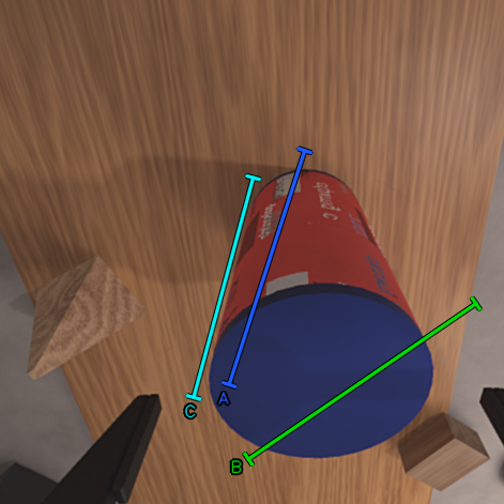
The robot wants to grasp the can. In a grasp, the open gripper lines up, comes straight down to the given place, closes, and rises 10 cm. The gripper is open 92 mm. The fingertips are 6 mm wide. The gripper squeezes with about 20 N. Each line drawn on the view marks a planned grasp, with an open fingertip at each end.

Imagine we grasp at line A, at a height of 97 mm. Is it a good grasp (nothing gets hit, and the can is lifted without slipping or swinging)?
No
